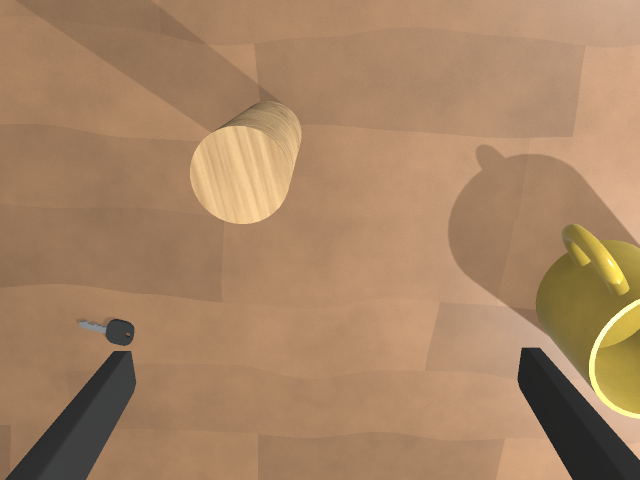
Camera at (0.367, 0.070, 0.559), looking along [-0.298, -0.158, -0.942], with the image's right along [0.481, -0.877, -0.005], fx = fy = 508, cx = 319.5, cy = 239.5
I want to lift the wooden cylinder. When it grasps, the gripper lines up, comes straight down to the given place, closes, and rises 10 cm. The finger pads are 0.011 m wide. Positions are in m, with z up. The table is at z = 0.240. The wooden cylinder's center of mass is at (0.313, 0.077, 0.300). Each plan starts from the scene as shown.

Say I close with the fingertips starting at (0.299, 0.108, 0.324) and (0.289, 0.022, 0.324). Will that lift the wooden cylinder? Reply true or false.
false

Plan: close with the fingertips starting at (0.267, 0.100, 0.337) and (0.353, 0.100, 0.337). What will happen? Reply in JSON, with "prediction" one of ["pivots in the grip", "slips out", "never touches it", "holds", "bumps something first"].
{"prediction": "slips out"}

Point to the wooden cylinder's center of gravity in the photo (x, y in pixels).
(258, 150)

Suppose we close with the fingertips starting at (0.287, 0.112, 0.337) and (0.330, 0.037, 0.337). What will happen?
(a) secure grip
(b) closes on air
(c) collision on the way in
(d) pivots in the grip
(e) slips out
a

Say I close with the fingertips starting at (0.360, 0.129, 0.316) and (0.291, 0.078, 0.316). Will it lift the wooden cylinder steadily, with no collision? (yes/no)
no

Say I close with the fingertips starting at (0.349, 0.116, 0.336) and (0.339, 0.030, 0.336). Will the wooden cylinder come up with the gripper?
No.

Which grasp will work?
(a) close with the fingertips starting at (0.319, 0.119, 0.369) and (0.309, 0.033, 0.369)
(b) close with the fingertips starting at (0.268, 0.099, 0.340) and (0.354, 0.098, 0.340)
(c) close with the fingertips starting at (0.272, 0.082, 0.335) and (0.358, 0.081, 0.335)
(c)

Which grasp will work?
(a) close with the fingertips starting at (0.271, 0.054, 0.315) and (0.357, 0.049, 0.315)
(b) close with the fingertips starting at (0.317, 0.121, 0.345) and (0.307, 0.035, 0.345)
(b)
